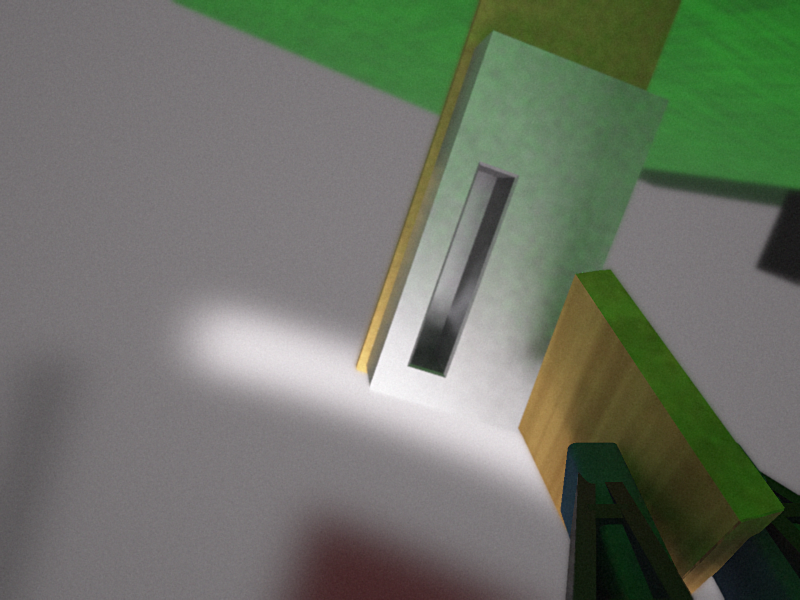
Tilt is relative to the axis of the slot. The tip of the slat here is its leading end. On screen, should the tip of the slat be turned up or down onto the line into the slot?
down
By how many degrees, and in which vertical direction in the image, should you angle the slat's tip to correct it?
34° down
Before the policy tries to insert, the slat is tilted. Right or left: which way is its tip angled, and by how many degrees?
Left, 12 degrees
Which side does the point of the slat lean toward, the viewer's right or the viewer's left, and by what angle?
The viewer's left, 12°
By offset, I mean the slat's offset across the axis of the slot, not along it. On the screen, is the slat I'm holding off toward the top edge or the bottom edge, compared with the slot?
bottom
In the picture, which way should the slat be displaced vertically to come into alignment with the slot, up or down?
Up
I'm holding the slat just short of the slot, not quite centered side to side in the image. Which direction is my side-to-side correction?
Leftward.
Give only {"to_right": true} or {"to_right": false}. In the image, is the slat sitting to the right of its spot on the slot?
{"to_right": true}
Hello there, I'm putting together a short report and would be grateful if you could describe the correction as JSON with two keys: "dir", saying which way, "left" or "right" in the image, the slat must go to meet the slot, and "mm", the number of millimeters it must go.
{"dir": "left", "mm": 12}
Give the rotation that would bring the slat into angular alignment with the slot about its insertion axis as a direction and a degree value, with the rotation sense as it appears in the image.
clockwise 21 deg
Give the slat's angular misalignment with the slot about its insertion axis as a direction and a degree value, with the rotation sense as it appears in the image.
anticlockwise 21 deg
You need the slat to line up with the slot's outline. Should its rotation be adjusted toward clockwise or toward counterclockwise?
It should be adjusted toward clockwise.
